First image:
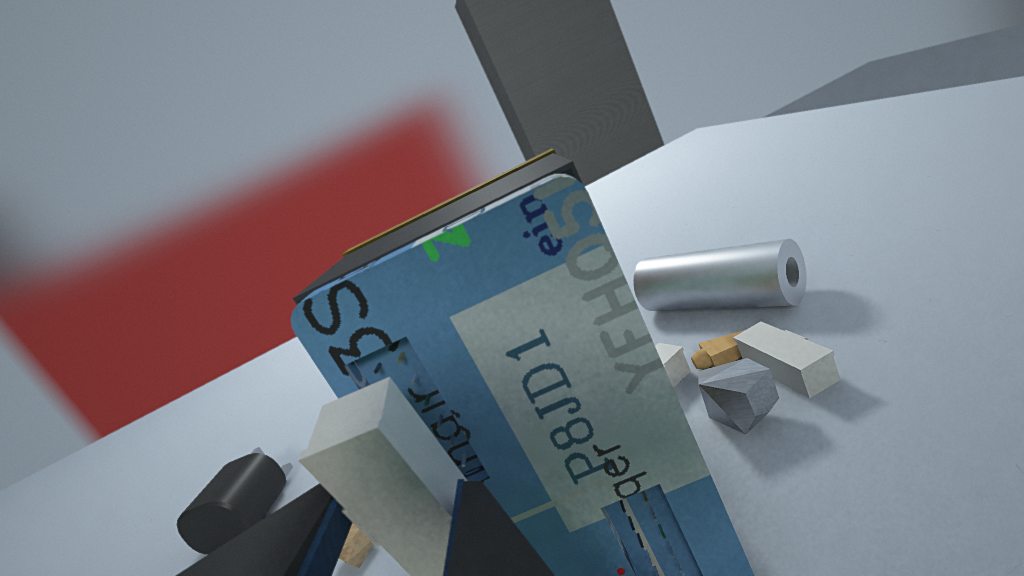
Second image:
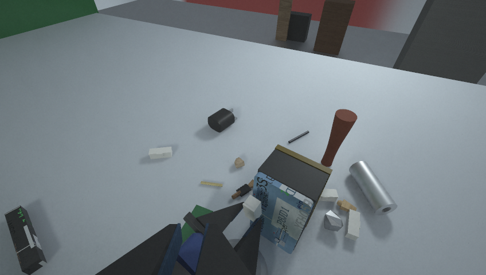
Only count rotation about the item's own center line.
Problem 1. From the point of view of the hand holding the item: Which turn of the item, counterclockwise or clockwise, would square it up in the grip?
clockwise
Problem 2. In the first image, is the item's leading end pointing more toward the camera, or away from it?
away
